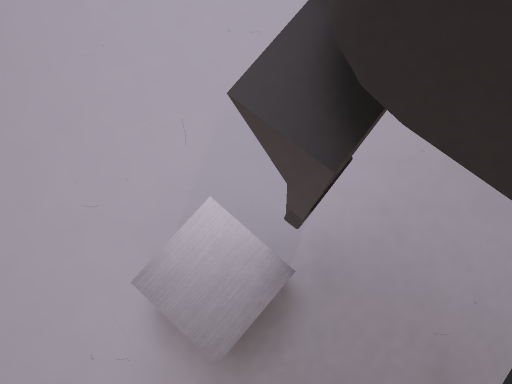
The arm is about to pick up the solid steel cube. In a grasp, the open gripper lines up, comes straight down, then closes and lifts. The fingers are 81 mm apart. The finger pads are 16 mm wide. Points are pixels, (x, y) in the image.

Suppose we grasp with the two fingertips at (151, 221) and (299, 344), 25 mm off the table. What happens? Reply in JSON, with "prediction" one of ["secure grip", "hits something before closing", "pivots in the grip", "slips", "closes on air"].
{"prediction": "secure grip"}
